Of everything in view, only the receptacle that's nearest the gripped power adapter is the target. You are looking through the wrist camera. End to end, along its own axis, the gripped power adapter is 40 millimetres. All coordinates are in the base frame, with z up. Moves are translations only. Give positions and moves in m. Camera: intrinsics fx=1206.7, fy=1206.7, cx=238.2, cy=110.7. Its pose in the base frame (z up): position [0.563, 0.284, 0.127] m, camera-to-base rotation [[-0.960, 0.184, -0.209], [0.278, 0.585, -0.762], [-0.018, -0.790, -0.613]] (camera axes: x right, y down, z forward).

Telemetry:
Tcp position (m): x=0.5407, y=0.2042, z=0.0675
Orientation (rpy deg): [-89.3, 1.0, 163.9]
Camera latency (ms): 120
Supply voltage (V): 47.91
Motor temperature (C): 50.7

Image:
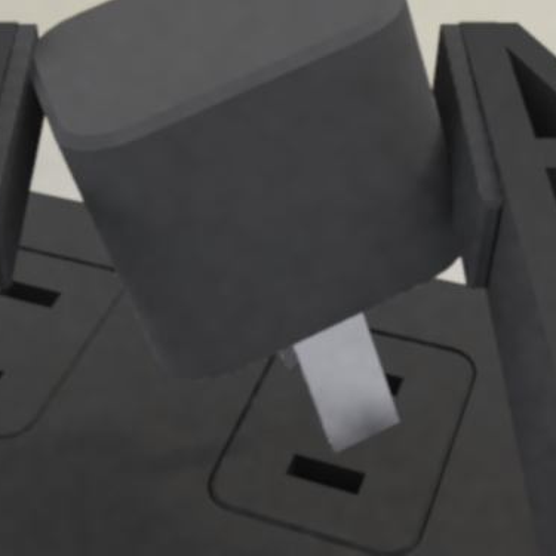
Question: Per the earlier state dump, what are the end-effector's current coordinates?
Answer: x=0.5407, y=0.2042, z=0.0675
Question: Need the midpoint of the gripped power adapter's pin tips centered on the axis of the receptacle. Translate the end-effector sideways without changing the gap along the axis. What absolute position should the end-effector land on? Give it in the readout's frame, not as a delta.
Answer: x=0.5387, y=0.1995, z=0.0674
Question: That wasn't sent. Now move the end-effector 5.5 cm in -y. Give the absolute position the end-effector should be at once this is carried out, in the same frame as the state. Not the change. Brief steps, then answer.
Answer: Now at x=0.5407, y=0.2042, z=0.0675
Move by x=0.0000, y=-0.0550, z=0.0000
x: 0.5407 + 0.0000 = 0.5407
y: 0.2042 - 0.0550 = 0.1492
z: 0.0675 + 0.0000 = 0.0675
Answer: x=0.5407, y=0.1492, z=0.0675
